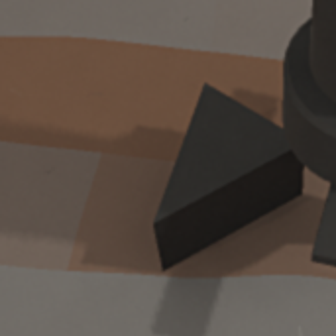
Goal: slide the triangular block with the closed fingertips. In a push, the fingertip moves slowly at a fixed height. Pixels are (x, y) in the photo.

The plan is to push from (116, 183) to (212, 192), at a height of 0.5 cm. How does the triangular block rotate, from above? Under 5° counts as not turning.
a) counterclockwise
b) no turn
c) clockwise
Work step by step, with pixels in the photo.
In the photo, it goes mostly right.
The center of mass is at (224, 174). Projected to the push's height, it's at (225, 193).
The push's line passes through the center of mass.
Pushing right, through the center of mass, slides it with almost no turn.
Answer: b
